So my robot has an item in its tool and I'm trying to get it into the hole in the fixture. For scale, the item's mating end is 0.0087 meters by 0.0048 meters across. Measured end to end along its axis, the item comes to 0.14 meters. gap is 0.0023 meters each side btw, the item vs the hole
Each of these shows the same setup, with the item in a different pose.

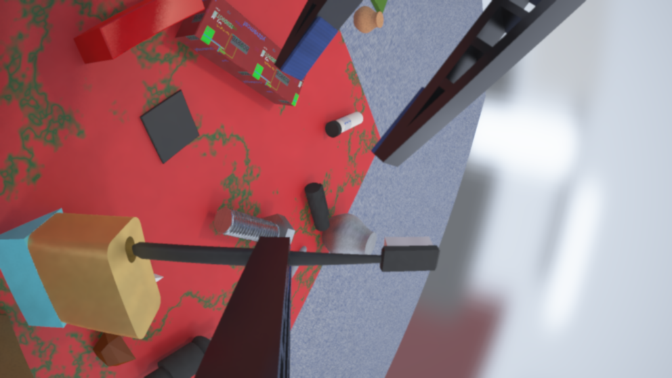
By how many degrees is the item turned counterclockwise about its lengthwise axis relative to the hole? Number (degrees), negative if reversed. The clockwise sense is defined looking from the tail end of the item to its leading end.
0
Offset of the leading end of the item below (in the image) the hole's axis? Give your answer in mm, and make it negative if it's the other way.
0
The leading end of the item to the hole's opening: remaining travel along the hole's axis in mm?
2 mm

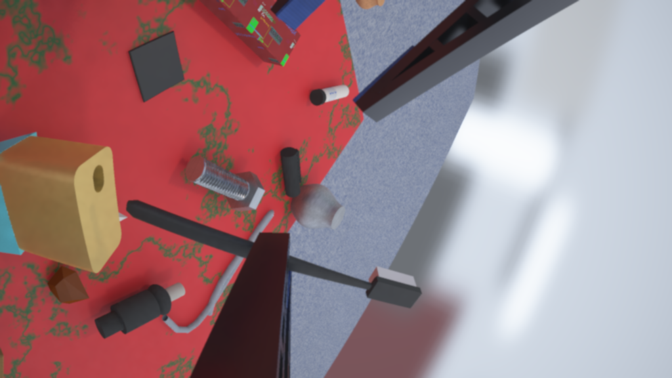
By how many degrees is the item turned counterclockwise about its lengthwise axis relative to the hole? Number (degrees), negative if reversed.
0
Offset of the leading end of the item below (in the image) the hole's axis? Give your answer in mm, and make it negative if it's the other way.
9
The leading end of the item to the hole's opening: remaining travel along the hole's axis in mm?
21 mm

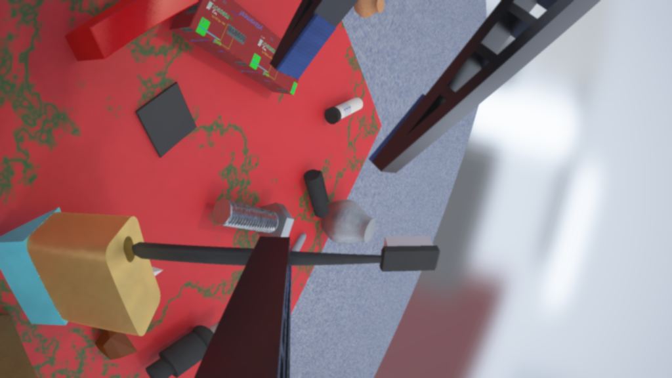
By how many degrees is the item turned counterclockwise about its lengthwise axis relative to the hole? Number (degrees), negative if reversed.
0
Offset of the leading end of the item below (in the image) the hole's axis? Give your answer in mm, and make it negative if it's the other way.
0
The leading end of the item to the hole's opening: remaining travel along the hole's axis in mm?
3 mm

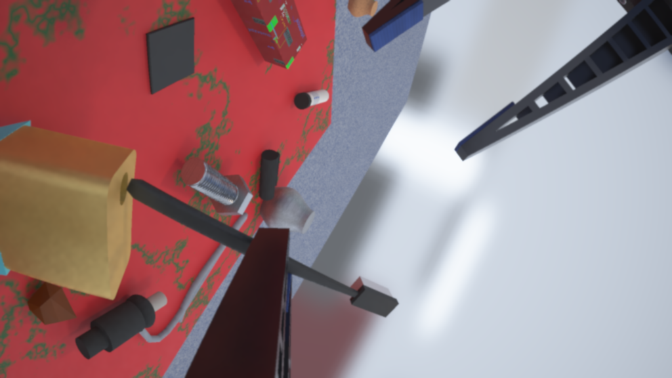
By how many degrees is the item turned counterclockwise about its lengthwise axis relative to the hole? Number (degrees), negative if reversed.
-3
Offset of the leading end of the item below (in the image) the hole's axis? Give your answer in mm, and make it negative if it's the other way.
-2
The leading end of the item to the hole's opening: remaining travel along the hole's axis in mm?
1 mm

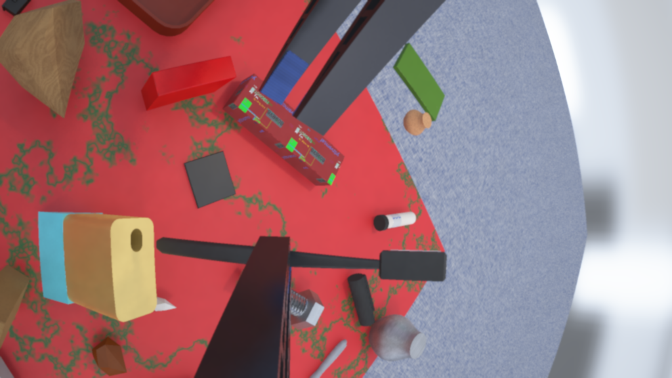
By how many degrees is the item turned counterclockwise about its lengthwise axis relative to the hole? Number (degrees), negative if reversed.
0
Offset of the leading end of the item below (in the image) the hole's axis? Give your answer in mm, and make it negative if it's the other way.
1
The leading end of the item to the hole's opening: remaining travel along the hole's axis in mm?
20 mm

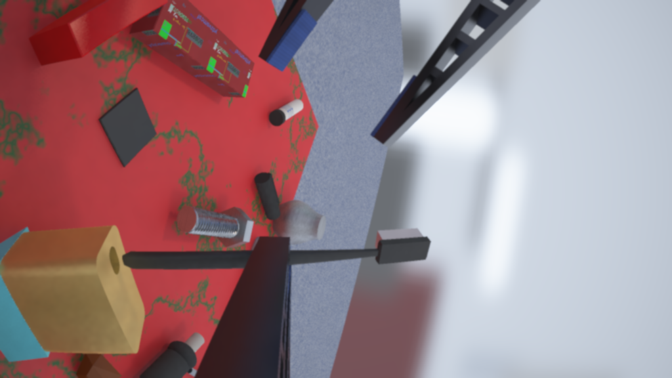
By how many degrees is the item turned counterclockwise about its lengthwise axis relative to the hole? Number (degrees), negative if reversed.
2
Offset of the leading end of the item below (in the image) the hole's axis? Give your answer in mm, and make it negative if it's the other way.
0
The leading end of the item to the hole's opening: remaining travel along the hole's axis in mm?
5 mm
